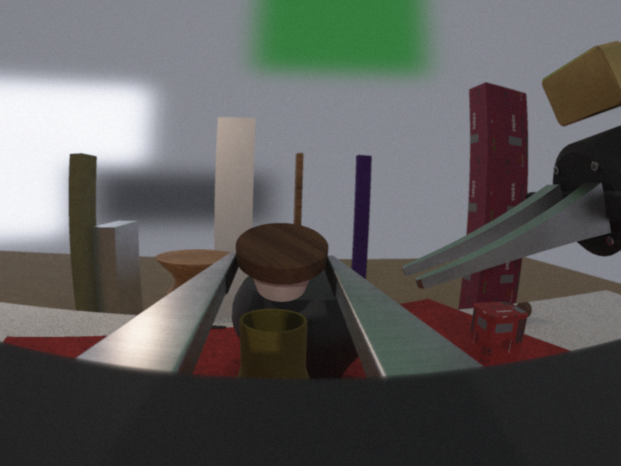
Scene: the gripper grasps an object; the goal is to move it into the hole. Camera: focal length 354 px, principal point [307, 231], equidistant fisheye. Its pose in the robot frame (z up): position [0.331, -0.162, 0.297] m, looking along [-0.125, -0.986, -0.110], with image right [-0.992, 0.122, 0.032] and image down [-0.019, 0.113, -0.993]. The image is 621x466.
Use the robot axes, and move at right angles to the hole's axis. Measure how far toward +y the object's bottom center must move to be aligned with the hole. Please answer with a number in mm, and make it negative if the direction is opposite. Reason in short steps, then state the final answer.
Move to the right ≈ -3.5 mm, along [-1.00, 0.04, 0.00]
Move away from the viewer ≈ -1.9 mm, along [-0.04, -1.00, 0.00]
y: -3.5 × 0.04 + -1.9 × -1.0 = 1.8 mm
Answer: 1.8
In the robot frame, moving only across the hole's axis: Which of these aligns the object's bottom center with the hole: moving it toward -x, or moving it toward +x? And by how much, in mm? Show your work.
Move to the right ≈ -3.5 mm, along [-1.00, 0.04, 0.00]
Move away from the viewer ≈ -1.9 mm, along [-0.04, -1.00, 0.00]
x: -3.5 × -1.0 + -1.9 × -0.04 = 3.6 mm
Answer: 3.6 mm +x
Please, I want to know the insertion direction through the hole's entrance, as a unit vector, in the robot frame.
[0.00, 0.00, -1.00]
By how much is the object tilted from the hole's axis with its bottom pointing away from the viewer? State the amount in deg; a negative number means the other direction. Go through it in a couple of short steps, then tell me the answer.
If it were straight, the object would be seen about 75° from end-on
It's seen about 54° from end-on
Its upper end leans 75 - 54 = 21° toward the viewer, so its bottom points away from the viewer
Answer: 21
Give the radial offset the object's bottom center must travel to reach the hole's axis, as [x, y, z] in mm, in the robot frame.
[3.5, 1.7, 0.0]
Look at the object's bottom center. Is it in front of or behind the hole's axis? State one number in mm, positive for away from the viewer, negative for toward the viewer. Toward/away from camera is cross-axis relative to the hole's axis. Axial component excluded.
1.9
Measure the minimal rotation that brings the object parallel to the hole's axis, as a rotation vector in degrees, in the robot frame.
[20, -1, 0]
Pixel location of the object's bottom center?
[281, 286]
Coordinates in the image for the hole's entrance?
[273, 319]
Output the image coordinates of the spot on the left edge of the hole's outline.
[242, 319]
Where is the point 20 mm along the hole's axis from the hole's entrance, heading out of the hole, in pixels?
[273, 279]
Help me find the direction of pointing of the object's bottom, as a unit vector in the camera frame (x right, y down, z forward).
[-0.06, 0.89, 0.44]
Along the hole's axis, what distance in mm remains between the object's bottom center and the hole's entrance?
16.1 mm
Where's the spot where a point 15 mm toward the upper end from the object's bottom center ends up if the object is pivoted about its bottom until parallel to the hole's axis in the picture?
[281, 255]
